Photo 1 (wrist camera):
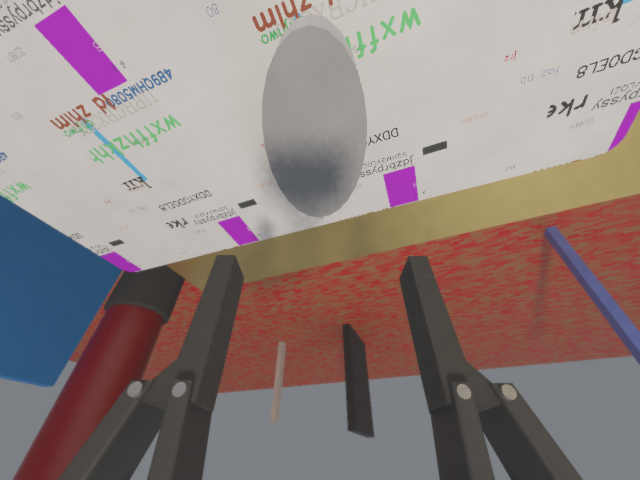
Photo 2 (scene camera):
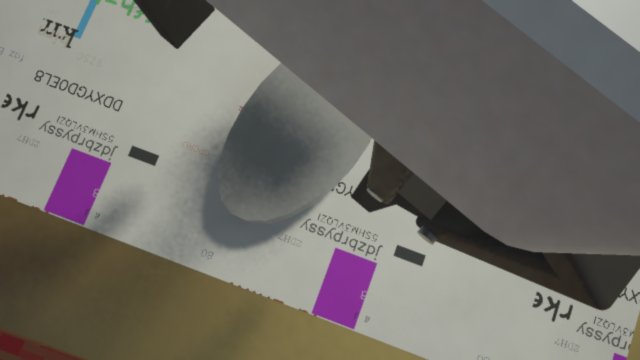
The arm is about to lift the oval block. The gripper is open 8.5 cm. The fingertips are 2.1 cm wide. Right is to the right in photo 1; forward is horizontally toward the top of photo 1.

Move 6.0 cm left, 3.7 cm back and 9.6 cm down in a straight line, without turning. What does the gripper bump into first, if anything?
The oval block
